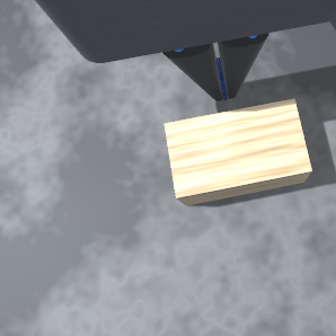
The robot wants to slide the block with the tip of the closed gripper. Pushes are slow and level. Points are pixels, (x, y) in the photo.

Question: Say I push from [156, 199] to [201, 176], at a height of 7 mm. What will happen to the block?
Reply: It slides along with almost no turn.
